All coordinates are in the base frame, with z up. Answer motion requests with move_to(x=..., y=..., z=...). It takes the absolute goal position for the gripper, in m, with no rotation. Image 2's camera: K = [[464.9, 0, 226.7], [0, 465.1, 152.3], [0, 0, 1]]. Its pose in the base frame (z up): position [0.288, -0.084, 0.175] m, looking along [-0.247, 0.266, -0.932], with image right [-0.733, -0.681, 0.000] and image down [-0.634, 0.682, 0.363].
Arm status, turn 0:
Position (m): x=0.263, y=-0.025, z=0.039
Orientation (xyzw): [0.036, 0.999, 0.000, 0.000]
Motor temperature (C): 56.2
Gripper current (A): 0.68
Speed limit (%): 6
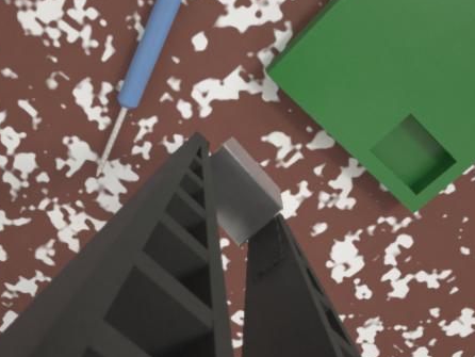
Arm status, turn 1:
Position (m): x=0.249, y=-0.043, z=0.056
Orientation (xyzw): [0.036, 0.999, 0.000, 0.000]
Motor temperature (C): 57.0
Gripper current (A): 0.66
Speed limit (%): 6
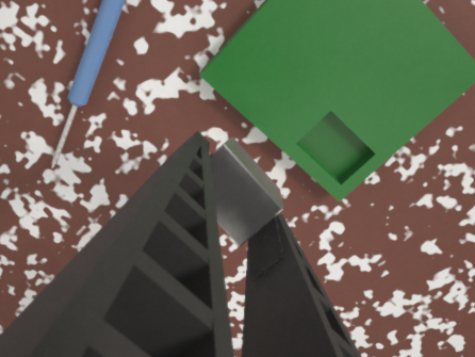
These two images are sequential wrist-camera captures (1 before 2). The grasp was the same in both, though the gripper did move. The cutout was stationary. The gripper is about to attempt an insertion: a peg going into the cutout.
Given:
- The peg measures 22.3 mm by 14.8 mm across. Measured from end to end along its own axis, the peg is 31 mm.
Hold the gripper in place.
move_to(x=0.249, y=-0.043, z=0.056)

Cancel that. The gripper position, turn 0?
x=0.263, y=-0.025, z=0.039

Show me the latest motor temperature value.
57.0 C

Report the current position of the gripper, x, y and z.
x=0.249, y=-0.043, z=0.056
